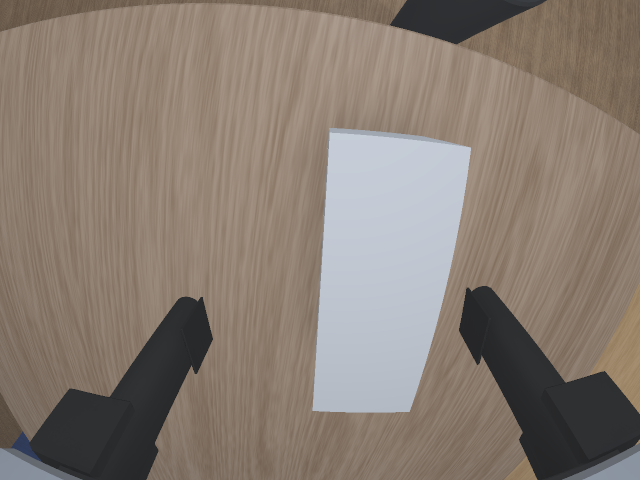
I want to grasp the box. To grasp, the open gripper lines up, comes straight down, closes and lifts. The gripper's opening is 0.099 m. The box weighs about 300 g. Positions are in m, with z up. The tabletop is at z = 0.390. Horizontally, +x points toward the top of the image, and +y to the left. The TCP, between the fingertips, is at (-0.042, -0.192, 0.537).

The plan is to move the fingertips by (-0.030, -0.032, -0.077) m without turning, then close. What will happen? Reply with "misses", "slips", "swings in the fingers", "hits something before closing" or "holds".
holds
